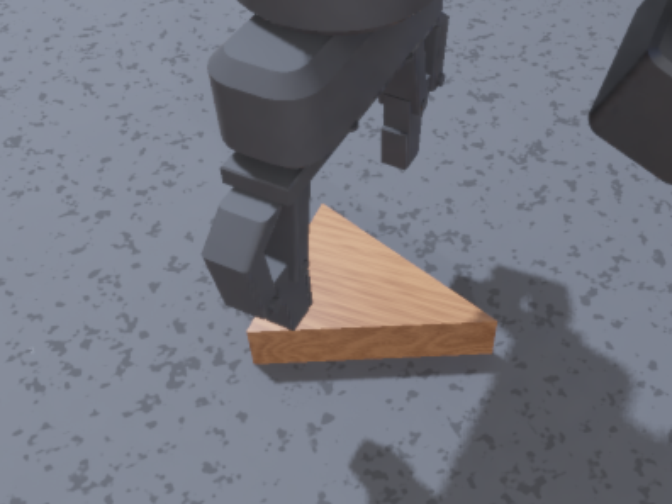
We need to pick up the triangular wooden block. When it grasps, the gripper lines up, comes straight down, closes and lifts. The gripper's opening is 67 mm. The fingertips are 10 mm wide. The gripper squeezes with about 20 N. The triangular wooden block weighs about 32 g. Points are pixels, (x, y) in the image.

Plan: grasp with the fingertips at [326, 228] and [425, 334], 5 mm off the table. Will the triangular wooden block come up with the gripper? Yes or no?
No
